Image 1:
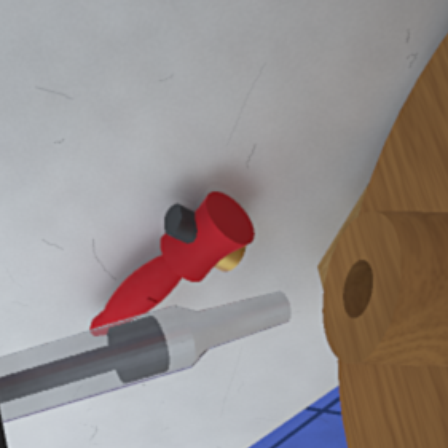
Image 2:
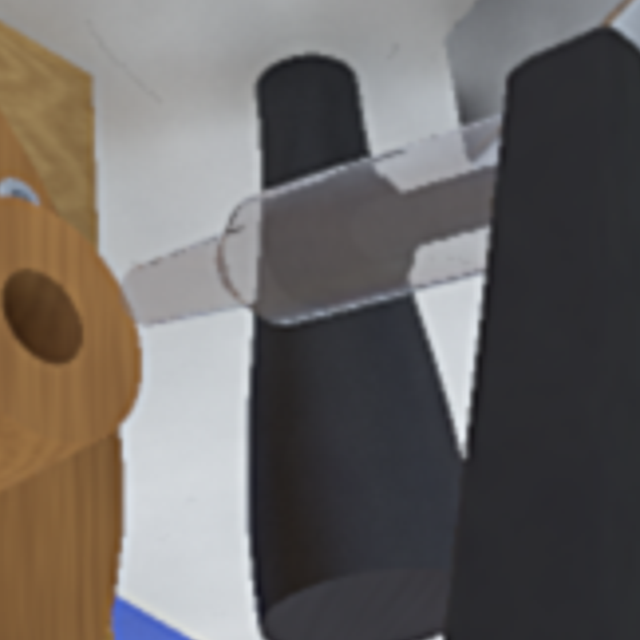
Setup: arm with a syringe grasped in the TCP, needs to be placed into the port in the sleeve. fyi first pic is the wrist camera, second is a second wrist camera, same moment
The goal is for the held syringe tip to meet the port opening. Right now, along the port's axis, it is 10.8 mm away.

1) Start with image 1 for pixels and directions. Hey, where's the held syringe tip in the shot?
(282, 306)
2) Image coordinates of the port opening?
(357, 289)
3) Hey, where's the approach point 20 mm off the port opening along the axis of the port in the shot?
(213, 286)
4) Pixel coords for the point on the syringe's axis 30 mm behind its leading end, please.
(77, 367)
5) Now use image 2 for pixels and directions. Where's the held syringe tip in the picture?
(145, 295)
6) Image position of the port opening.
(43, 316)
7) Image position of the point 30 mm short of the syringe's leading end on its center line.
(435, 212)
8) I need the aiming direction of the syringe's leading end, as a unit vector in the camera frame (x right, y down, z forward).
[-0.78, 0.21, 0.59]
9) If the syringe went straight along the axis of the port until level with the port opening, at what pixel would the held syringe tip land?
(42, 353)
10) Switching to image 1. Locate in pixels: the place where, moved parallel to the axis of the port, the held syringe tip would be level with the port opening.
(362, 308)
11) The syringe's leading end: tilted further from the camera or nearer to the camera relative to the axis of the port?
Further
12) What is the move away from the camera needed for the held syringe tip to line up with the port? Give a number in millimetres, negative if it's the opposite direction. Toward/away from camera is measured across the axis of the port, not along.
2.1
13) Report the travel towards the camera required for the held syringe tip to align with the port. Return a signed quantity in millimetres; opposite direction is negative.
-2.1
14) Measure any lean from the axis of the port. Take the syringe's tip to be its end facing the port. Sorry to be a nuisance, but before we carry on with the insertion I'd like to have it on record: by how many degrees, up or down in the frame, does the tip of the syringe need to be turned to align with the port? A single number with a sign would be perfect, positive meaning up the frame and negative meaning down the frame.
-18°
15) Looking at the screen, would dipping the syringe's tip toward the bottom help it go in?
Yes
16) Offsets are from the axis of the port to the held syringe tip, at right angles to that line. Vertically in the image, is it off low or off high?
Low
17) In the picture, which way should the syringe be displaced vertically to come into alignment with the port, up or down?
Up
